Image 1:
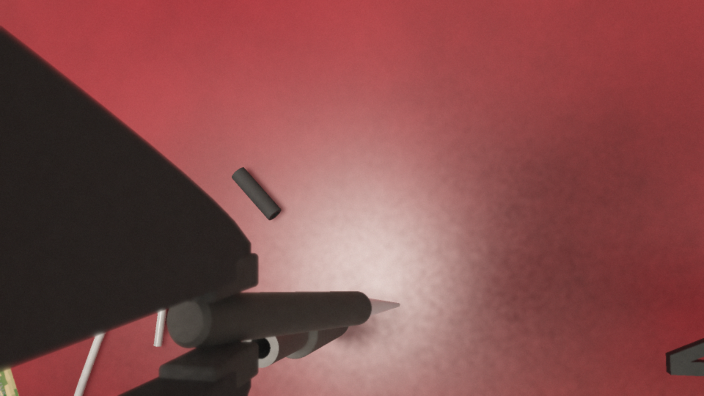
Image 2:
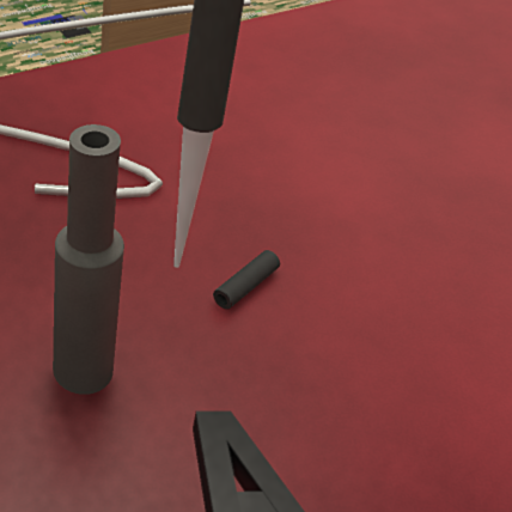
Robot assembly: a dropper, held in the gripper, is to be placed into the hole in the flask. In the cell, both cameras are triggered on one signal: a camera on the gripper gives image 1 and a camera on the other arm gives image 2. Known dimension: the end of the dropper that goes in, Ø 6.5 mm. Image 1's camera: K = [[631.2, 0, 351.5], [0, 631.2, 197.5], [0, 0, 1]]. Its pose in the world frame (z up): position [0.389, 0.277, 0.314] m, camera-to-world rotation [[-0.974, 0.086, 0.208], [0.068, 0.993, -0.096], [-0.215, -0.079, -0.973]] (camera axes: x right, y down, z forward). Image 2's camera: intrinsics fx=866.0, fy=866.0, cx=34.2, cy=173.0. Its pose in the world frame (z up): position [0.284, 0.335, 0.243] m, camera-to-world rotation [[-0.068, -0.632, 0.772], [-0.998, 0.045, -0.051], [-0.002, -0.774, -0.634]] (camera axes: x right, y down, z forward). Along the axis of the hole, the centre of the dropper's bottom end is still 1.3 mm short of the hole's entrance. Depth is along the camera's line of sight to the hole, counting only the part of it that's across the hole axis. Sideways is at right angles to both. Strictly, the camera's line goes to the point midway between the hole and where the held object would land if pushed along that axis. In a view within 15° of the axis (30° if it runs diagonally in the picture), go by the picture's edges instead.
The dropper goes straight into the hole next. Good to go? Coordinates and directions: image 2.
Not yet. Swing the dropper's back end 11° toward the viewer, pivoting on its tip. Move the dropper 22.9 mm to the left and 46.7 mm away from the viewer. Then slide it straight in.
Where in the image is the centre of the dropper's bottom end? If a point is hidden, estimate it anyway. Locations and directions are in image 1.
(398, 304)
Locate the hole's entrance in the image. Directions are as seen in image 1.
(259, 347)
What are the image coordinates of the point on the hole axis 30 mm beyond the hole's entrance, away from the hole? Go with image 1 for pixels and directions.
(224, 362)
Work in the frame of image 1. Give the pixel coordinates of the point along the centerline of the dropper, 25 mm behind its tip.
(371, 306)
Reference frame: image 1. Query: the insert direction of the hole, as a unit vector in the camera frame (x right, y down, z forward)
[0.22, 0.08, 0.97]
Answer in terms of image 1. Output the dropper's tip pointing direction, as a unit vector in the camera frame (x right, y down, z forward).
[0.39, 0.13, 0.91]
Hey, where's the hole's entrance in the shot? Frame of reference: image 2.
(95, 139)
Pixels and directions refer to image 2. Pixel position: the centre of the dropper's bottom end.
(176, 265)
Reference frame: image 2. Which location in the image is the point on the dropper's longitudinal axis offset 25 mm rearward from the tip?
(192, 169)
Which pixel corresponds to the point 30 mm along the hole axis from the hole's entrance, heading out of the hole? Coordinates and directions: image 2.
(100, 44)
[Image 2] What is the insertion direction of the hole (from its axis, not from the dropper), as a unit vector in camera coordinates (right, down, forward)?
[0.00, 0.77, 0.63]
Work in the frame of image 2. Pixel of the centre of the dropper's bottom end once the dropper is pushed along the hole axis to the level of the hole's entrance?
(176, 269)
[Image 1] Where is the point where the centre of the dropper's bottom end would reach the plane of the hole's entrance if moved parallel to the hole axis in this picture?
(398, 304)
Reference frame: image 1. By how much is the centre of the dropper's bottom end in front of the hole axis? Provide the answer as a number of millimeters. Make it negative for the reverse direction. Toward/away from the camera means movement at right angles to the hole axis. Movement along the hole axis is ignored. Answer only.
51.6
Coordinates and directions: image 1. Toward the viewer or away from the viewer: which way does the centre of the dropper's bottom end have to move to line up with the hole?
away
